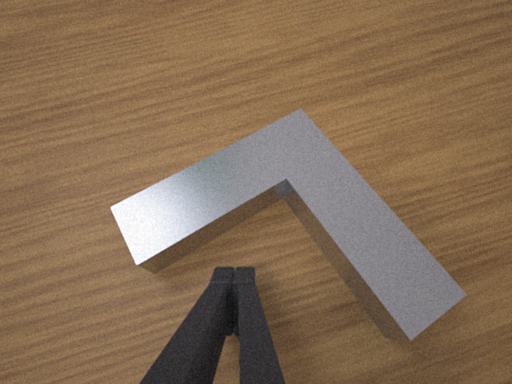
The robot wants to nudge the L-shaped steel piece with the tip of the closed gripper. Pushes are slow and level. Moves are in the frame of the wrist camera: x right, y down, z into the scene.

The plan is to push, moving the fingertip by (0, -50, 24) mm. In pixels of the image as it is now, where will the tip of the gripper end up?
(239, 177)

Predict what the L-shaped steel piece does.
It slides, and turns clockwise by about 30° (seen from above).

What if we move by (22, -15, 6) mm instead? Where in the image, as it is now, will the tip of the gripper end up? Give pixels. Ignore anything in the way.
(284, 254)

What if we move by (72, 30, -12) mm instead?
(418, 378)

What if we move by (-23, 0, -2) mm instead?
(180, 293)

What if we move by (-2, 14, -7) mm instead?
(229, 331)

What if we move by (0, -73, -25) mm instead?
(230, 105)

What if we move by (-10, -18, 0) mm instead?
(212, 249)
